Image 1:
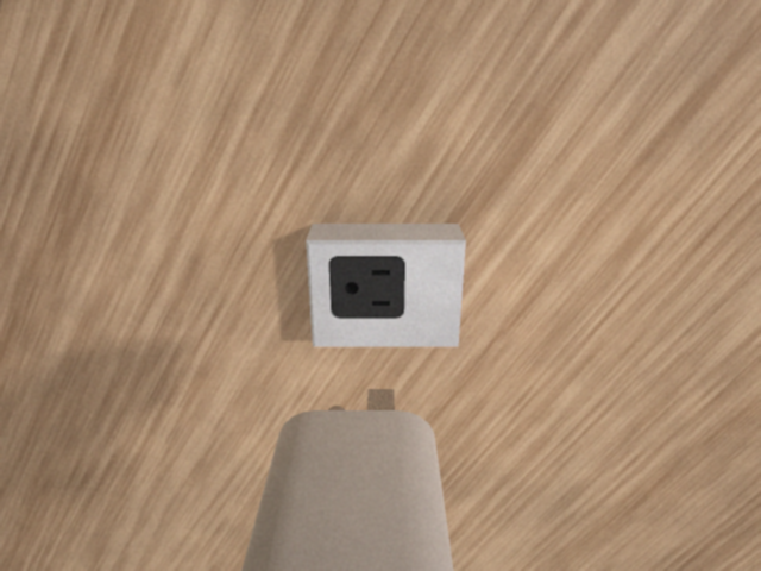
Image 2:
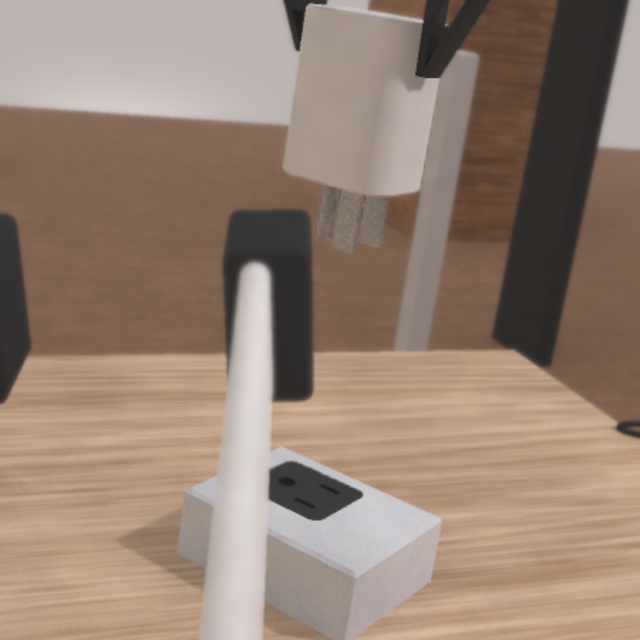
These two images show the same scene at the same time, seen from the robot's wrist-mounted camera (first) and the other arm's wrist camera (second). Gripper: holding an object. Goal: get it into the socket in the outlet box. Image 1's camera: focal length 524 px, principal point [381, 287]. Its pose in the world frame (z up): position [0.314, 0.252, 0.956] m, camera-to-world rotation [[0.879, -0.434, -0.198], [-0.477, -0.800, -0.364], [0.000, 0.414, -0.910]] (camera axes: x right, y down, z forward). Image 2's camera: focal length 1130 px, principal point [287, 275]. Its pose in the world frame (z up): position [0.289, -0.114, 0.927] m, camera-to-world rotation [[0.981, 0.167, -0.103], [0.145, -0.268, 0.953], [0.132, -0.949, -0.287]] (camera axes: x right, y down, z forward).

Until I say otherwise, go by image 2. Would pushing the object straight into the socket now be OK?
Yes. It's lined up and straight, so guide it straight in.
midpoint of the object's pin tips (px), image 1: [360, 412]
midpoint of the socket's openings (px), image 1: [367, 288]
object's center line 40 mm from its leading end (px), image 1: [352, 549]
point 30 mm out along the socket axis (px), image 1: [365, 326]
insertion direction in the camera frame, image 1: [0.00, -0.41, 0.91]
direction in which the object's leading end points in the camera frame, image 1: [0.00, -0.40, 0.92]
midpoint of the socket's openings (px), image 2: [302, 489]
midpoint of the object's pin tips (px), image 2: [340, 242]
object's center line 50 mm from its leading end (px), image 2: [370, 57]
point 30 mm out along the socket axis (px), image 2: [317, 394]
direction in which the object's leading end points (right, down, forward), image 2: [-0.14, 0.95, 0.27]
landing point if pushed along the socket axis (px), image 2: [303, 489]
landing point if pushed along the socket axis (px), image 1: [367, 288]
